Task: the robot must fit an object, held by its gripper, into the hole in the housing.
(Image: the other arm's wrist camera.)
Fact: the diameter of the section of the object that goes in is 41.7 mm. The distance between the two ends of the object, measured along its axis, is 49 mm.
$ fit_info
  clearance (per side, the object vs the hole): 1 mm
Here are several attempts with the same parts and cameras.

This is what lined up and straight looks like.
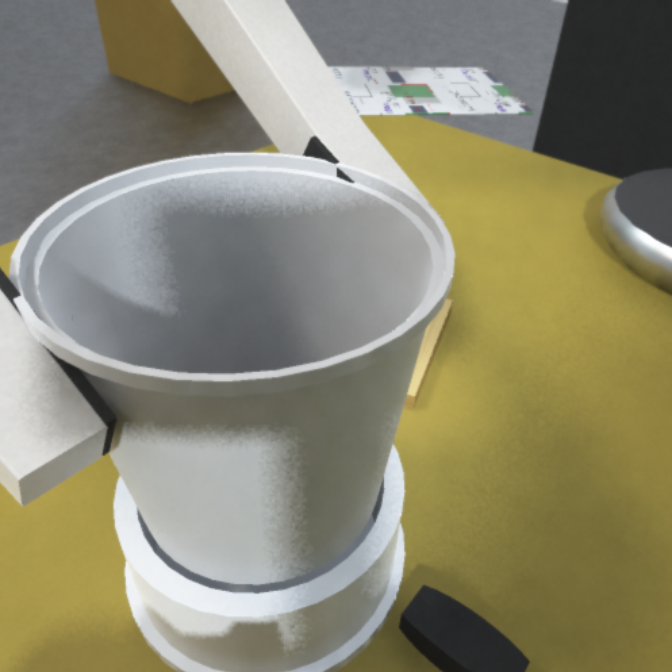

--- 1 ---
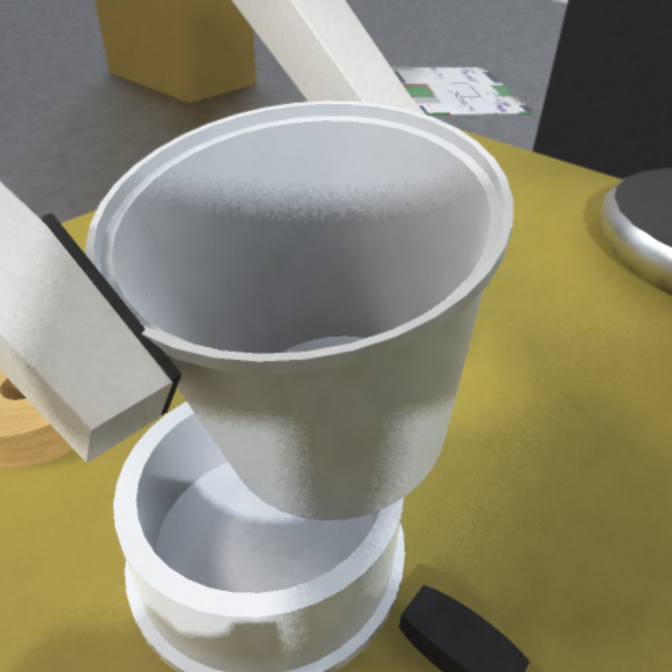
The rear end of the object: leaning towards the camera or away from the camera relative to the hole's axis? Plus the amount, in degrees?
towards, 8°
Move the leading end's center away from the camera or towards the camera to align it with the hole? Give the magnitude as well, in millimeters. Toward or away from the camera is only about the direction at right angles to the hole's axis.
towards, 9 mm
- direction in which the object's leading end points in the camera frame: [0.07, 0.67, 0.74]

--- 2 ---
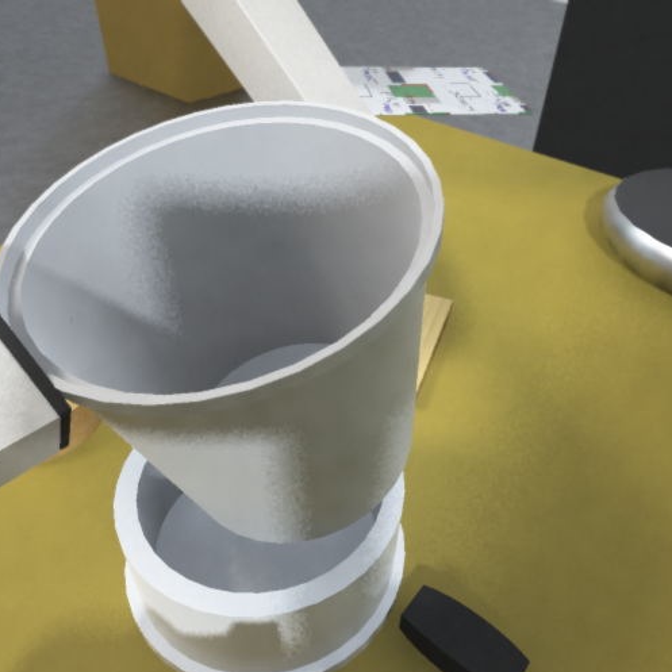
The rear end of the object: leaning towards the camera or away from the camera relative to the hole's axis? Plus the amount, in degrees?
towards, 9°
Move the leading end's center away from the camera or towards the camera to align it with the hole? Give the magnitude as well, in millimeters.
towards, 5 mm
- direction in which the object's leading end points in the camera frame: [0.13, 0.64, 0.76]
